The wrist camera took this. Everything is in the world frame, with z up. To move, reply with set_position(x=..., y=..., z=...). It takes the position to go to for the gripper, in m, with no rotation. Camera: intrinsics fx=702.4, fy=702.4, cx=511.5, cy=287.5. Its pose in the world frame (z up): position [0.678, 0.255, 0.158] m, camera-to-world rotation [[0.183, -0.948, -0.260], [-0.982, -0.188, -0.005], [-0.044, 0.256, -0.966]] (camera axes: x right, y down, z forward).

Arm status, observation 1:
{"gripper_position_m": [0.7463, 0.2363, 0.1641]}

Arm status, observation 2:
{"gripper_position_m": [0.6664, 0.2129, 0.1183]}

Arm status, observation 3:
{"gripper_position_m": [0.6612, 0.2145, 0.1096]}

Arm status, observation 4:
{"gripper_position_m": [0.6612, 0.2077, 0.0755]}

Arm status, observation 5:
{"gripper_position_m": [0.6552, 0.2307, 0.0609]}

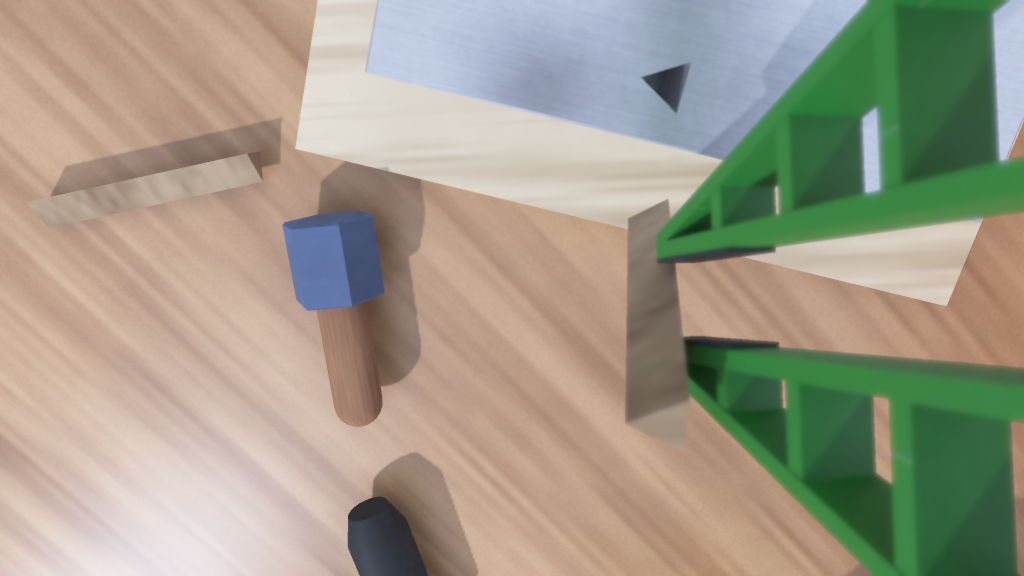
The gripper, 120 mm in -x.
set_position(x=0.5352, y=0.2307, z=0.0609)
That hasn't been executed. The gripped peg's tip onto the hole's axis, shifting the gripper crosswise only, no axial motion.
set_position(x=0.6772, y=0.2332, z=0.0609)
